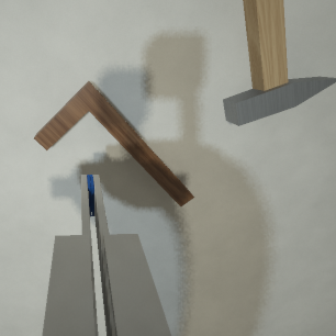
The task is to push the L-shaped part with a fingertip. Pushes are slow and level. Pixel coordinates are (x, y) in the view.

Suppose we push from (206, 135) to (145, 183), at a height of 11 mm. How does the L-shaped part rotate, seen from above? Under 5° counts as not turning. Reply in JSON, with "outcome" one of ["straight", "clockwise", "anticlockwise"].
{"outcome": "clockwise"}
